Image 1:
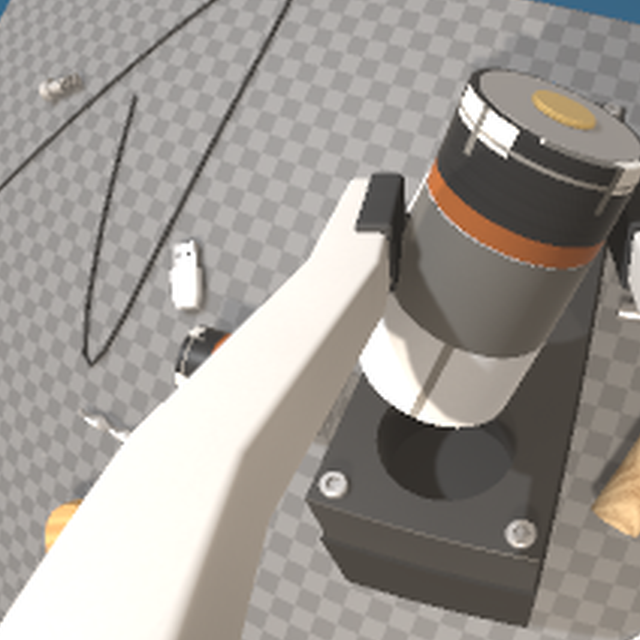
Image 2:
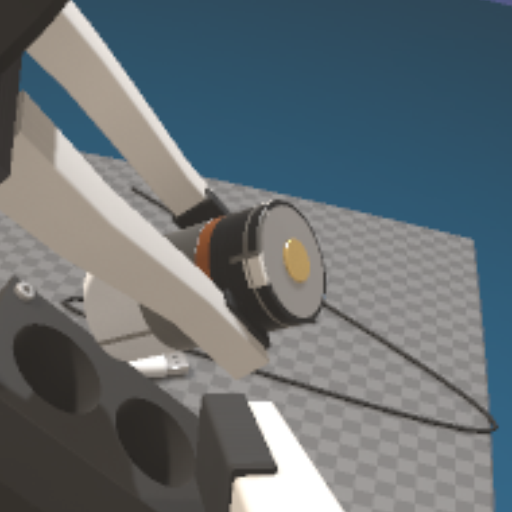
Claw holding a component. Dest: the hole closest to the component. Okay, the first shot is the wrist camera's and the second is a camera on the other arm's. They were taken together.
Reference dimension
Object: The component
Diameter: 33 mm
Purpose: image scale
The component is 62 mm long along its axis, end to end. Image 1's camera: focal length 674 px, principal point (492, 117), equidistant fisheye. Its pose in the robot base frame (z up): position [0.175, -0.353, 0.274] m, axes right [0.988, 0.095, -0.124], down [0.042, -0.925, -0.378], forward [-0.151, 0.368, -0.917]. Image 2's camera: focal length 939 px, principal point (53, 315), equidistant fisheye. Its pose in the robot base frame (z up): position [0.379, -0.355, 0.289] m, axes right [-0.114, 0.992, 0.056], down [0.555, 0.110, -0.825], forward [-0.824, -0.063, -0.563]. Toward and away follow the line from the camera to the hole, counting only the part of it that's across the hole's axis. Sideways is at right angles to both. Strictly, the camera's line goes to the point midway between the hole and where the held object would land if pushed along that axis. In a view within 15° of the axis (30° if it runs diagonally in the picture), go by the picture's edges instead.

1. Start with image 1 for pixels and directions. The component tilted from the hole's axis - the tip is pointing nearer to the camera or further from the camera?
nearer
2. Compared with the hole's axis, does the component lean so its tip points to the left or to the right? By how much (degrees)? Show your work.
Tip at (435, 366)
50 mm back along its center line: (535, 168)
If it were straight, that would be at (419, 186)
The difference has a component of 122.0 px to the right
At about 6.13 px/mm, that's 122.0 / 6.13 = 19.9 mm
Its rear end leans asin(19.9 / 50) = 23° that way, so its tip points to the left
Answer: left, 23°
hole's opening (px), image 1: (447, 437)
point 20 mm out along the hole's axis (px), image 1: (443, 396)
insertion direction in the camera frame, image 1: [-0.01, 0.82, 0.57]
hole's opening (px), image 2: (58, 367)
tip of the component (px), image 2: (120, 307)
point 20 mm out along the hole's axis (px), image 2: (96, 330)
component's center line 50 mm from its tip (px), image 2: (259, 270)
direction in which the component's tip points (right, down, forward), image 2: [-0.69, 0.19, 0.70]
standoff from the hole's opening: 31.0 mm
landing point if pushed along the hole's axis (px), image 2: (59, 365)
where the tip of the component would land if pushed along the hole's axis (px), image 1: (442, 435)
